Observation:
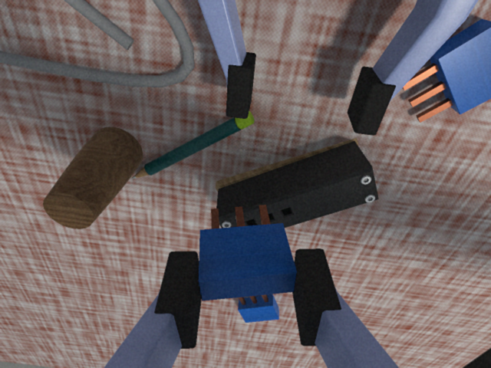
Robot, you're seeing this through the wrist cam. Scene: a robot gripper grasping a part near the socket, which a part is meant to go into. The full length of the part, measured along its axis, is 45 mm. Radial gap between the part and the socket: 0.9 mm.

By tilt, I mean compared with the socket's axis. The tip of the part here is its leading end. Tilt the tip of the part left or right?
Right

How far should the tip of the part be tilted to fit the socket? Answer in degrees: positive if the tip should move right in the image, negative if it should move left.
+5°

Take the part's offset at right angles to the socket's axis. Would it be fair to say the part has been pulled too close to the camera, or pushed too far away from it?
pulled

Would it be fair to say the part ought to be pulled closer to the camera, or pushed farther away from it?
pushed

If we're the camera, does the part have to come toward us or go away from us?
away from us

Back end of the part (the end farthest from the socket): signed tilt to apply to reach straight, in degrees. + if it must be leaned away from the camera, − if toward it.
-2°

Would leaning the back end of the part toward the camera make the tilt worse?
No

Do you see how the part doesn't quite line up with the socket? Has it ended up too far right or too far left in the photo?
It's ended up too far left.

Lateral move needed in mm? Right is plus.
16 mm

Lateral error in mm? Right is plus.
-16 mm

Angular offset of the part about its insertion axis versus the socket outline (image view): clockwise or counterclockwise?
clockwise

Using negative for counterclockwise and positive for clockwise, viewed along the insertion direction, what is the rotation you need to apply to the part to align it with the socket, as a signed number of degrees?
-22°

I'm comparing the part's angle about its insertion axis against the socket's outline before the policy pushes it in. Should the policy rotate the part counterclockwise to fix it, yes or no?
Yes.
